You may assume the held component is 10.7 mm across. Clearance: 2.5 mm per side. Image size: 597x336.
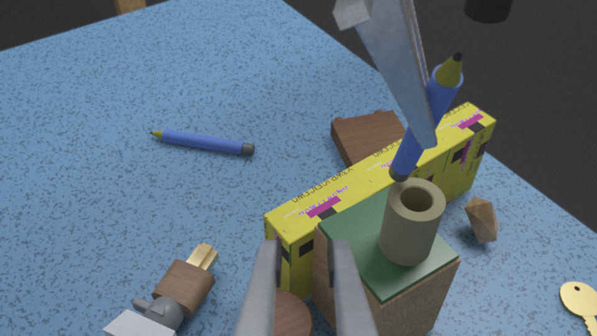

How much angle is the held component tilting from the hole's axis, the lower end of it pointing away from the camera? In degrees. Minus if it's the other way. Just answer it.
+17
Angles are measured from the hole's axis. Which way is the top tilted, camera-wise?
Toward the camera.
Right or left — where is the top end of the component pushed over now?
It is pushed over to the right.
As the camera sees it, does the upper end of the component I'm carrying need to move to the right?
No
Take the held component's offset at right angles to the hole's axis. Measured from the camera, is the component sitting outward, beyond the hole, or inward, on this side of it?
Outward
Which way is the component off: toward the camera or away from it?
Away from the camera, 8.7 mm.
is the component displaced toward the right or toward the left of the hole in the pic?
toward the left
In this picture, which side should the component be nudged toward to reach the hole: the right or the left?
It should be nudged toward the right.
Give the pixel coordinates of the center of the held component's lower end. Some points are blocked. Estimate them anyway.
(398,173)
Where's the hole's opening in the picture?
(416,198)
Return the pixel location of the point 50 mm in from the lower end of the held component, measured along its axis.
(424,121)
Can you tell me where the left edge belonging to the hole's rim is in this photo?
(400,194)
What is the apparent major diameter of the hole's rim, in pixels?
33 px
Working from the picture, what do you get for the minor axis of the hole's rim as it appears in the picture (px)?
24 px
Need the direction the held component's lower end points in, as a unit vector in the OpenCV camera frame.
[-0.03, 0.42, 0.91]
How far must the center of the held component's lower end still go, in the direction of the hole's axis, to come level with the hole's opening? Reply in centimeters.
0.55 cm
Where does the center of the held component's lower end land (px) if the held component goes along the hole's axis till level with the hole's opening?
(397,180)
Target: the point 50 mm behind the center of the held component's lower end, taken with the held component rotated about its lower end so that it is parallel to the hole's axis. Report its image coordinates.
(416,92)
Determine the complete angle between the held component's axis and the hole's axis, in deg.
19 degrees
